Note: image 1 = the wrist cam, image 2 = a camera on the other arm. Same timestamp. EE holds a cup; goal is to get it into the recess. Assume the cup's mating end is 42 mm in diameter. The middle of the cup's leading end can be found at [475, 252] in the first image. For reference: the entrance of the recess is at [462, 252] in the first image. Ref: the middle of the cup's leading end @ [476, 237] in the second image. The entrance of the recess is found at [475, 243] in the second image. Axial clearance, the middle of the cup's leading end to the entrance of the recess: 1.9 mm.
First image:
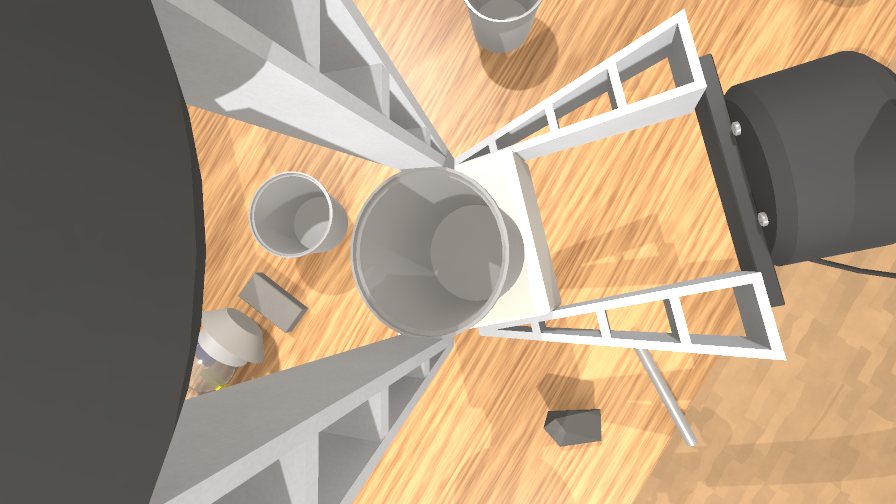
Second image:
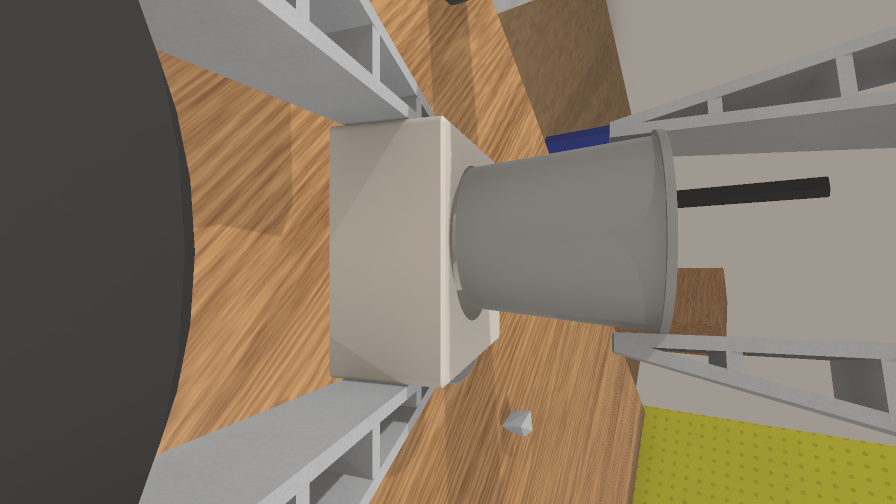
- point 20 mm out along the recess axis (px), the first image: [444, 252]
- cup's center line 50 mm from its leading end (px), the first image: [424, 252]
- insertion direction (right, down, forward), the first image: [0.38, 0.01, 0.93]
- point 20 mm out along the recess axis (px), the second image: [538, 242]
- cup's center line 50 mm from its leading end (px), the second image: [657, 234]
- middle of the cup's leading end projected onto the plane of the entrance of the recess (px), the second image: [469, 238]
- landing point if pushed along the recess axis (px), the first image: [476, 252]

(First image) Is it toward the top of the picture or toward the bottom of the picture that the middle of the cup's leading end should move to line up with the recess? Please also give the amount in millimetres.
down, 0.2 mm

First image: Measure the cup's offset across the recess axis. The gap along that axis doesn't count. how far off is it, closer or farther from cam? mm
closer, 6.4 mm

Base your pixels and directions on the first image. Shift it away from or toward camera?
Away

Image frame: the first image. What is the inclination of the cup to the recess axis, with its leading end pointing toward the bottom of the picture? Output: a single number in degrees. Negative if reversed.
0

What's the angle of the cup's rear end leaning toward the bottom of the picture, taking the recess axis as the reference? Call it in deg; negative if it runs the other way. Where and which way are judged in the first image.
0

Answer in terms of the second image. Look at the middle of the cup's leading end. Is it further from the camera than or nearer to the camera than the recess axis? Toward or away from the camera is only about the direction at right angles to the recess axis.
nearer

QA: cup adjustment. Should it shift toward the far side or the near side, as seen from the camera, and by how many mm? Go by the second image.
Far side, 6.2 mm
